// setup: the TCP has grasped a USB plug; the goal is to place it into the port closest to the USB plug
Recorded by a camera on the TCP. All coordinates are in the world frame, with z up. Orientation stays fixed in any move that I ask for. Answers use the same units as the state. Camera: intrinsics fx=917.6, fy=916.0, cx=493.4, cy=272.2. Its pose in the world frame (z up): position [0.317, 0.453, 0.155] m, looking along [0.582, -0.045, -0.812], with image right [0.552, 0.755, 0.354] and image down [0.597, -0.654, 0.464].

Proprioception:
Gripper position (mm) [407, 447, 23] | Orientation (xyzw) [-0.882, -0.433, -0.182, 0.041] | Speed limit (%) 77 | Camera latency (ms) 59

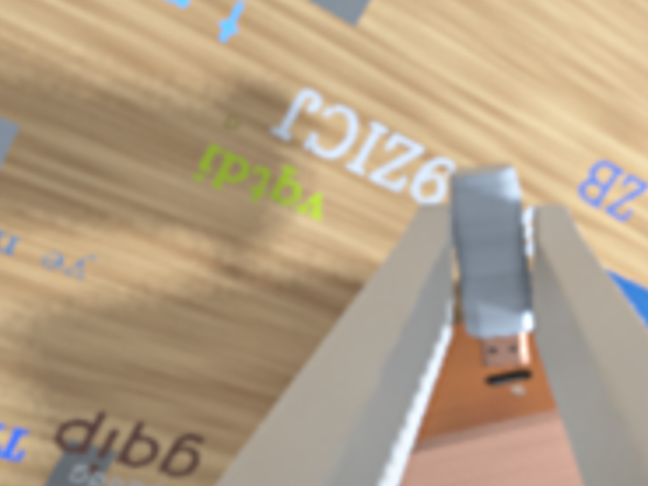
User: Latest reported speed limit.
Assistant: 77%
